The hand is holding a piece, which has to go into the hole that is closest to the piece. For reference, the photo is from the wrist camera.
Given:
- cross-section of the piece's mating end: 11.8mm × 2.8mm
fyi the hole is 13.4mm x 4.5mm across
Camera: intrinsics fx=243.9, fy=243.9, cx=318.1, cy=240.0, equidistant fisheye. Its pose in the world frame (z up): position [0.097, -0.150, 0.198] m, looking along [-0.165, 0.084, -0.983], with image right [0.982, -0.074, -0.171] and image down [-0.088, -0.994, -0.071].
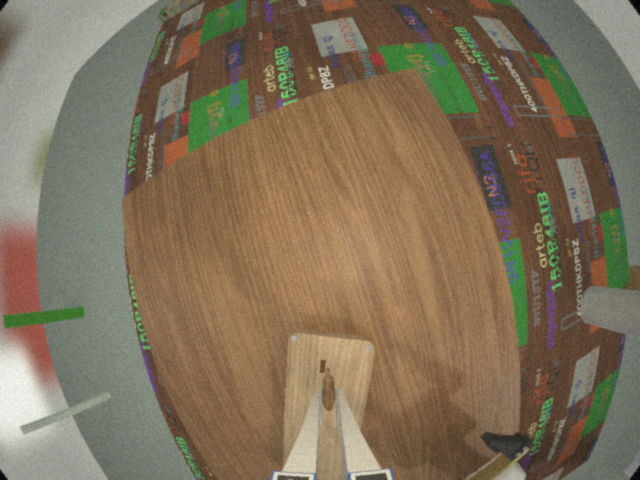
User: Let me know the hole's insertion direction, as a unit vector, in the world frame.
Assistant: [0.00, 0.00, -1.00]
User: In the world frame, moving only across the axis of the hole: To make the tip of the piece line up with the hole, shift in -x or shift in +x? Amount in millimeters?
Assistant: -x, 6.1 mm
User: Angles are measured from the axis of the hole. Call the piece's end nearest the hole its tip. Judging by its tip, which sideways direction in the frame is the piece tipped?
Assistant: Left
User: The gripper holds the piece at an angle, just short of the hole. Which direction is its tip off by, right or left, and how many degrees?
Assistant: Left, 9 degrees
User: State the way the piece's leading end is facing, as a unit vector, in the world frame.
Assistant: [-0.15, 0.07, -0.99]
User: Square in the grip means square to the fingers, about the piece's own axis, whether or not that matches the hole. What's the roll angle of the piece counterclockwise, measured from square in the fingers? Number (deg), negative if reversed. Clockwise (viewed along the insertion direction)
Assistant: 0
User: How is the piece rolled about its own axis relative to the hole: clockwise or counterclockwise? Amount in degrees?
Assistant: counterclockwise, 5°
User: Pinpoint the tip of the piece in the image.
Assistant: [328, 373]
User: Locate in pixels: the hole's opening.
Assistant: [322, 366]
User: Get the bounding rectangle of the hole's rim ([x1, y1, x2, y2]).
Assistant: [319, 359, 325, 373]
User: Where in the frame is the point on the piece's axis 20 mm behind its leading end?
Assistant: [328, 385]
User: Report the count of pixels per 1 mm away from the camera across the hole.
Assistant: 1.0
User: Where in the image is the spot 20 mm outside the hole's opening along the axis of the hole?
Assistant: [318, 376]
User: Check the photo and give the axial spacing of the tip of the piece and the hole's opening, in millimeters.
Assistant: 10.4 mm
